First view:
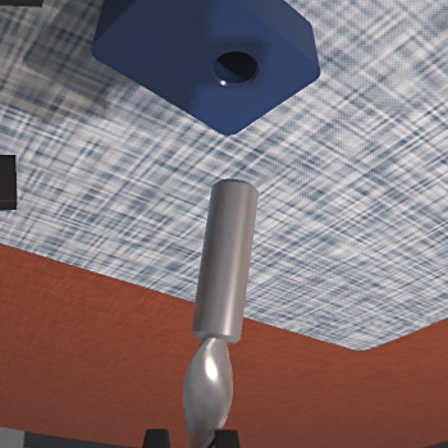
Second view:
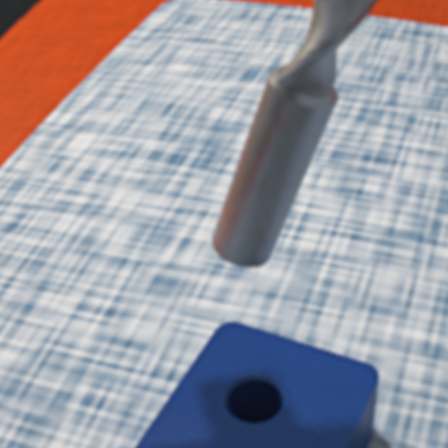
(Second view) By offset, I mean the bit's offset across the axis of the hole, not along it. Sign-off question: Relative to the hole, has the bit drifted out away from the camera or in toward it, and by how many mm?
In toward the camera, 1 mm
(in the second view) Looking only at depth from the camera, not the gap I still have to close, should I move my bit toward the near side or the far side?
Toward the far side.
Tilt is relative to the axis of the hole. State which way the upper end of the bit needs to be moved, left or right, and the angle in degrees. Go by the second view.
Left, 18.2 degrees
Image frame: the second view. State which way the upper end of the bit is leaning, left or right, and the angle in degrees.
Right, 18.2 degrees
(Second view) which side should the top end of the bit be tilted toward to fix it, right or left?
left
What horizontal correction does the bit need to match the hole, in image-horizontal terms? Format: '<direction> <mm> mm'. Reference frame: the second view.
right 1 mm
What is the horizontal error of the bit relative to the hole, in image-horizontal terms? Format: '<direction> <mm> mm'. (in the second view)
left 1 mm
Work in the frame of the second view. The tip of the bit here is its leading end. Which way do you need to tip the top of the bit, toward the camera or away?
away
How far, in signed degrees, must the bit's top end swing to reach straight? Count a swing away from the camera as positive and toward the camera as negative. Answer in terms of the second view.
+3.5°
